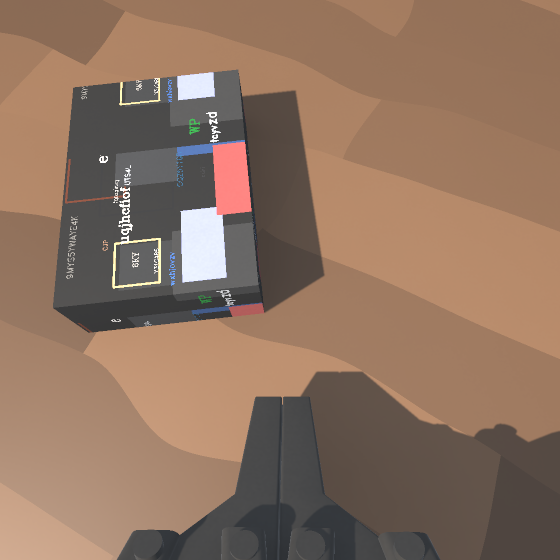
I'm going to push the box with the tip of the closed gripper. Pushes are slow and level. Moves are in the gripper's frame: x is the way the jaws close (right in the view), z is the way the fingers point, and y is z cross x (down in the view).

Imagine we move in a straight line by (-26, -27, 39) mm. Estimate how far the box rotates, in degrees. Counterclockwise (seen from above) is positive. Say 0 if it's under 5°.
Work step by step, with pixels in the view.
The push goes from (283, 422) to (189, 239).
In the view, it goes mostly up.
The center of mass is at (165, 196).
The push's line passes through the center of mass.
Pushing up, through the center of mass, slides it with almost no turn.
Answer: 0

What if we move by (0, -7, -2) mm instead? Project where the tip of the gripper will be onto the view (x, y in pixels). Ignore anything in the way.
(282, 407)
